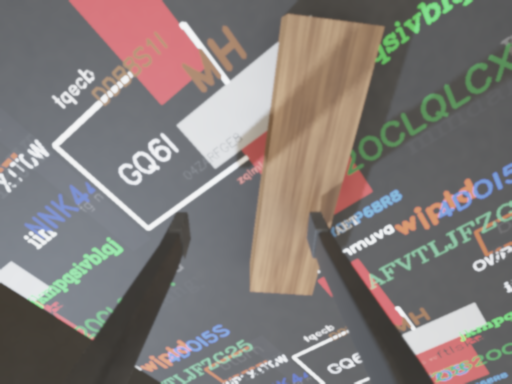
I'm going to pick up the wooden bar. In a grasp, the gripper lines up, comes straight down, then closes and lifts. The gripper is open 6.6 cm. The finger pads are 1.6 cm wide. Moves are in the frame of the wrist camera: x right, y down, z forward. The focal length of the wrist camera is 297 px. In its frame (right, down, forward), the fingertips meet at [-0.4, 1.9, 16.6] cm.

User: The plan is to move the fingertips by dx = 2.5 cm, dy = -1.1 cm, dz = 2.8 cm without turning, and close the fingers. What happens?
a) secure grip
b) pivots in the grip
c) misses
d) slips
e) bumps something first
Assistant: a
